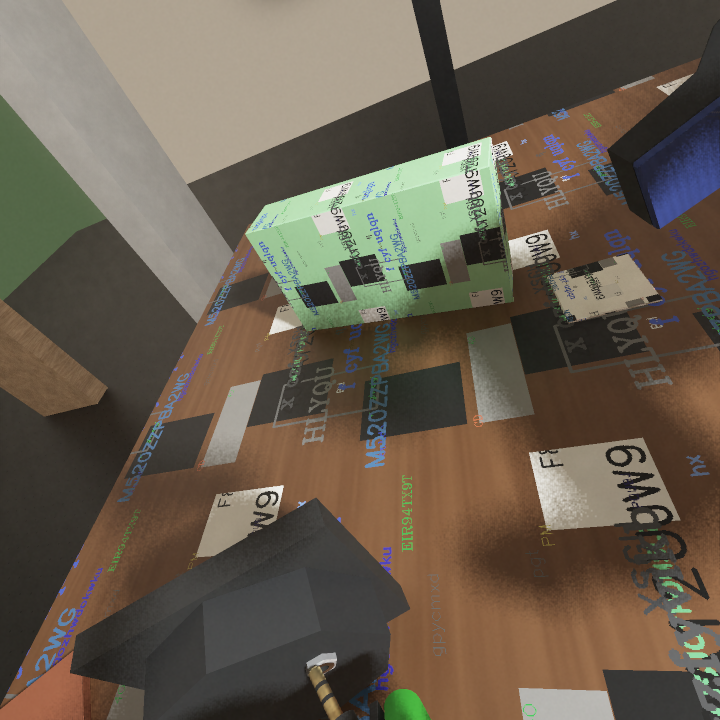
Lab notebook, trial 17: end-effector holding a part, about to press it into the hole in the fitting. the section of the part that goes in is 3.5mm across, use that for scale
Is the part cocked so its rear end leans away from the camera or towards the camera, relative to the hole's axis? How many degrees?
Towards, 5 degrees
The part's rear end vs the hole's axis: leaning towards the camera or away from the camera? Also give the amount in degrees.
Towards, 5 degrees
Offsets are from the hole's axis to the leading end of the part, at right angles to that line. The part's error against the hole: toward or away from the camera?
Toward
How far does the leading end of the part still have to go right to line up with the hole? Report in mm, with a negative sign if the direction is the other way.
2
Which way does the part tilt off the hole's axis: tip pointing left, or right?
Left
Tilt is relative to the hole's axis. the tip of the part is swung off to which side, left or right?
left
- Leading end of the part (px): [313, 669]
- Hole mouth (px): [322, 669]
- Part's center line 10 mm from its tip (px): [331, 707]
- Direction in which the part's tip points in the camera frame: [-0.54, -0.43, 0.73]
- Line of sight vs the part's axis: 67 degrees
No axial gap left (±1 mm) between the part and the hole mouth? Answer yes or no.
Yes
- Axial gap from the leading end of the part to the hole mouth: 0 mm
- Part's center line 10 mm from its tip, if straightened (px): [323, 713]
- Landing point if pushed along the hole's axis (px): [313, 667]
